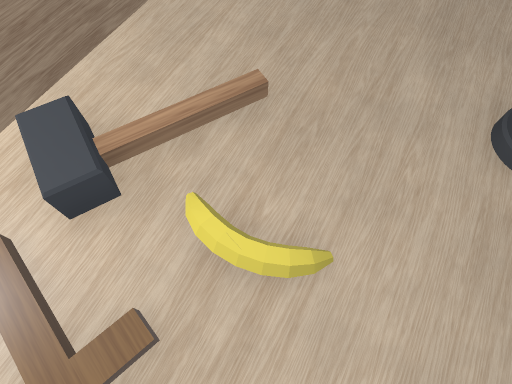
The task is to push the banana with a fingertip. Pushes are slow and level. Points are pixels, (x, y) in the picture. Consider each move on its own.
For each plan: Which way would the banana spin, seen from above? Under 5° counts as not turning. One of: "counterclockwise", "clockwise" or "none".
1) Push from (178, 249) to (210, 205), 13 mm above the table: clockwise
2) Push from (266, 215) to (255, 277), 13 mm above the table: clockwise
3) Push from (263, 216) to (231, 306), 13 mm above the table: clockwise
